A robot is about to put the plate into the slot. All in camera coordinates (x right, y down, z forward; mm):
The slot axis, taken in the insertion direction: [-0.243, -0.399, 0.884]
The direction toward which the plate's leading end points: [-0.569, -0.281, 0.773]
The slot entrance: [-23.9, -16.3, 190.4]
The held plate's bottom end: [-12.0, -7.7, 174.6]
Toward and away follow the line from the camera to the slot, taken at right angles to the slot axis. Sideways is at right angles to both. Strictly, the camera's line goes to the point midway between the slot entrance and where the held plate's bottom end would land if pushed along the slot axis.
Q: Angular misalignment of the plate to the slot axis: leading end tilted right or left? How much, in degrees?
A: 21 degrees left
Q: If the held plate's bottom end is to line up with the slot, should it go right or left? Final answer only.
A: left
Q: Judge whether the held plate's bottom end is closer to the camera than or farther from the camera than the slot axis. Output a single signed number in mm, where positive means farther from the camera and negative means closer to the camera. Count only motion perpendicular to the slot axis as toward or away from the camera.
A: 3.8
